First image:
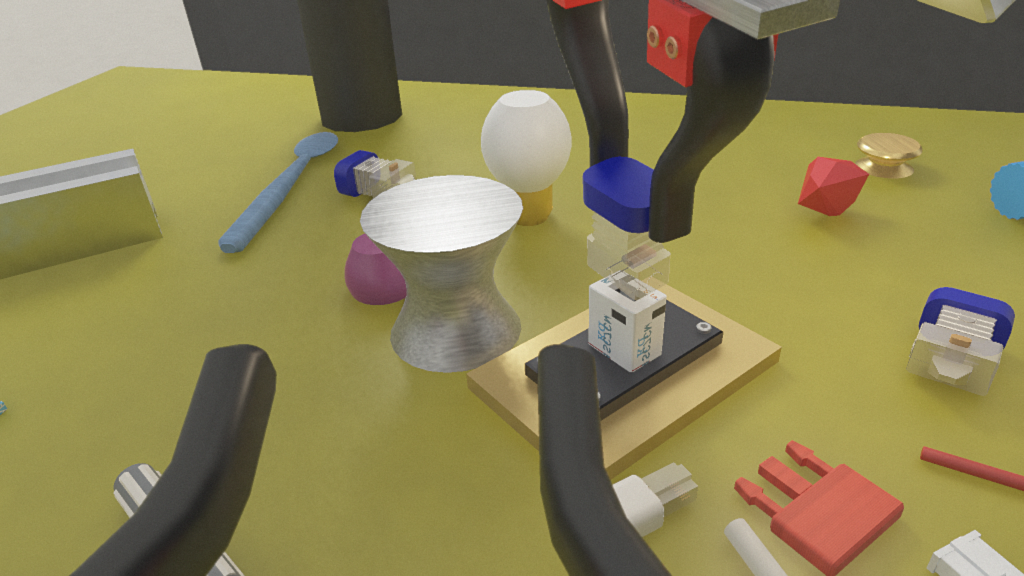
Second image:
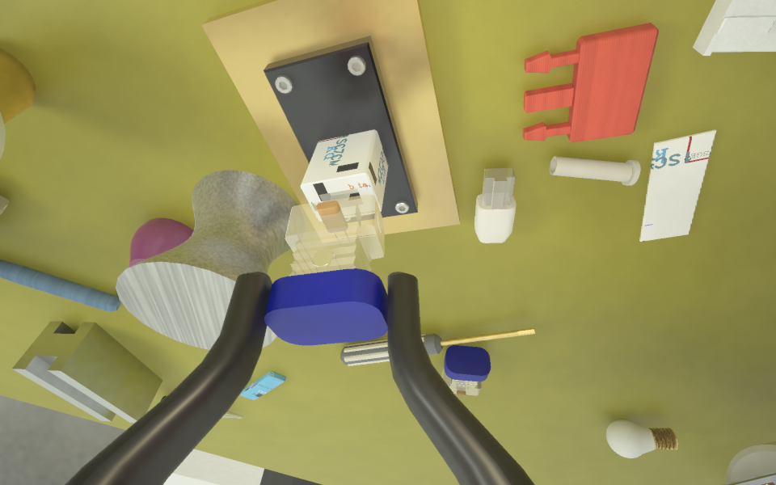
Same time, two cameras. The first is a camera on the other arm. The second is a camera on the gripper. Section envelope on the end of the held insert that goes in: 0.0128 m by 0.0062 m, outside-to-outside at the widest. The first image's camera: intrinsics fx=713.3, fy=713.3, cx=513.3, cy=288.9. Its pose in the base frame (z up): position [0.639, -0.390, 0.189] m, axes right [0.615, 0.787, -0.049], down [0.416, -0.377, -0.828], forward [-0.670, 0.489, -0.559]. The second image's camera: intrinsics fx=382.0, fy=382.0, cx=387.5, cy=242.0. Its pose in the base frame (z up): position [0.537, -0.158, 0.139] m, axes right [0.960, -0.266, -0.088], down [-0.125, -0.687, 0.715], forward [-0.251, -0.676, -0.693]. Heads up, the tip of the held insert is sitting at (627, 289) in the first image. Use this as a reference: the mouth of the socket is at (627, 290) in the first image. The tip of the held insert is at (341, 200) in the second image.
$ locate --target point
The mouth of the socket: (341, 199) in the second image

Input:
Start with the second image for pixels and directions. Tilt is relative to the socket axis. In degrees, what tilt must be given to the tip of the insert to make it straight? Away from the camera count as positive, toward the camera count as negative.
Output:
+3°
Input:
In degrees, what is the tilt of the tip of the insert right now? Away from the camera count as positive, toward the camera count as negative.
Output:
-3°
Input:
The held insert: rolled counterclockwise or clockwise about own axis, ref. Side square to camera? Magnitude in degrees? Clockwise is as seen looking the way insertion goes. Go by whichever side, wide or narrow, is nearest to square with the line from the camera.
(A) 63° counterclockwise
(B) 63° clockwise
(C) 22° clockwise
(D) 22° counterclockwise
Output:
D
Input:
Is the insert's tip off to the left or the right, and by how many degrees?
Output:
The left, 6°
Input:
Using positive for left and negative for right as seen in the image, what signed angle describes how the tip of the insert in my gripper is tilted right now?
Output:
6°
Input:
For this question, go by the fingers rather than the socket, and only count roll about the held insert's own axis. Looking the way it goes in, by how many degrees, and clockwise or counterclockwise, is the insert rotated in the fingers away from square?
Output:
It's rotated 12° counterclockwise away from square.
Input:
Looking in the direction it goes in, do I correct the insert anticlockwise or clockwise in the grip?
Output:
clockwise
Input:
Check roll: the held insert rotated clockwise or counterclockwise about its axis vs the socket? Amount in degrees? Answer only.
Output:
4° clockwise
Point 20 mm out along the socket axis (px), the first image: (629, 242)
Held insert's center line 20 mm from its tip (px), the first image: (627, 245)
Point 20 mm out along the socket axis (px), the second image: (329, 242)
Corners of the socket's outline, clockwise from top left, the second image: (319, 194), (357, 188), (363, 204), (326, 210)
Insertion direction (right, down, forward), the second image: [0.09, -0.72, 0.69]
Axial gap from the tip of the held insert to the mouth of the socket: 0.000 m
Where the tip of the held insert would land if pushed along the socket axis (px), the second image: (341, 199)
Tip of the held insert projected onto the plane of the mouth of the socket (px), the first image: (627, 290)
